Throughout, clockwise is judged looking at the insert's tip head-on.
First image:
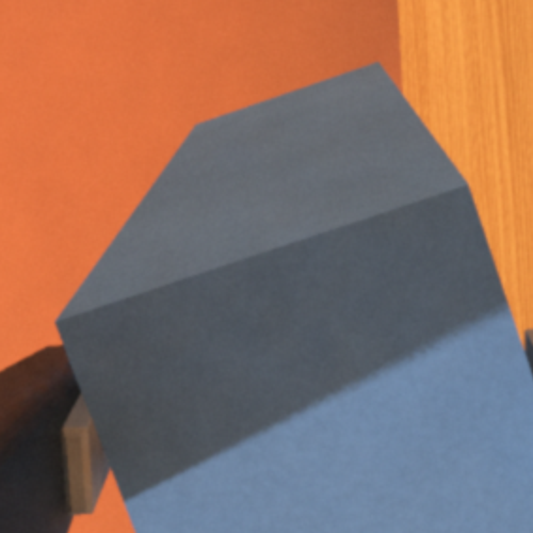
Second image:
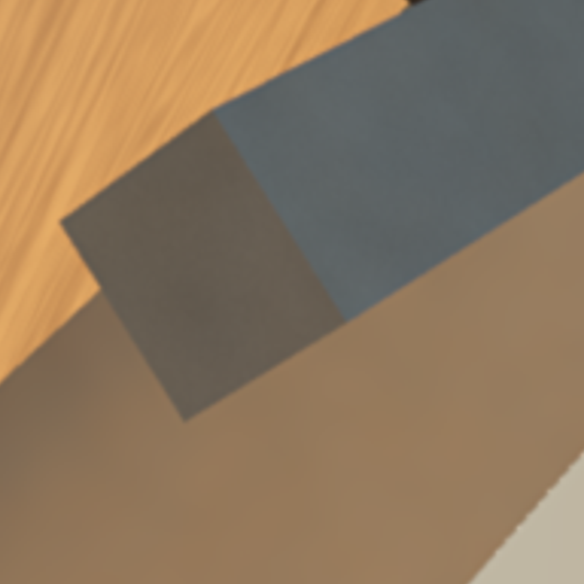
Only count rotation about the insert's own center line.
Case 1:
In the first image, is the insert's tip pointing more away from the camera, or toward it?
away
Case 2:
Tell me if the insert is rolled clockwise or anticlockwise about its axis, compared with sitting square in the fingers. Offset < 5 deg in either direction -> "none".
clockwise
